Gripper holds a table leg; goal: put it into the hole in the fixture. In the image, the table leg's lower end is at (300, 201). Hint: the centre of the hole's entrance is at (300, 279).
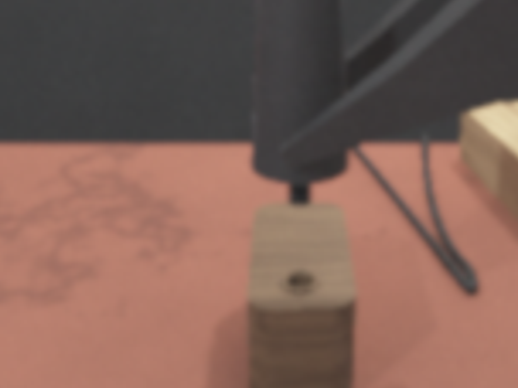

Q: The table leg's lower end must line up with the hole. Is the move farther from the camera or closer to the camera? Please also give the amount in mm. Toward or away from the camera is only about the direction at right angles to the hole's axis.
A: farther, 1.4 mm
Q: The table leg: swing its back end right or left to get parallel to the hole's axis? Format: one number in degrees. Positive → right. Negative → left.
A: 0
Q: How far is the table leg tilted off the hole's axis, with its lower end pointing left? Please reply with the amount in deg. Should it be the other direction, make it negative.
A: 0
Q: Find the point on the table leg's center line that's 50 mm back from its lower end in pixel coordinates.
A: (300, 51)
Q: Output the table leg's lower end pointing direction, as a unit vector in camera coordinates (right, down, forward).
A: [-0.03, 0.95, 0.31]
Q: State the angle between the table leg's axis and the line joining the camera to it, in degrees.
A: 63 degrees
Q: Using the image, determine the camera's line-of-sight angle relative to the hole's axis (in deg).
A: 58 degrees
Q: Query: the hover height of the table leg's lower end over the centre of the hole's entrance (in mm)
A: 29.6 mm
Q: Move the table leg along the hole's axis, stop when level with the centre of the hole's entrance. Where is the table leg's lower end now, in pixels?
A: (300, 281)
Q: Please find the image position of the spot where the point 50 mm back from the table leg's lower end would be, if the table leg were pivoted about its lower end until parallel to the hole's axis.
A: (300, 51)
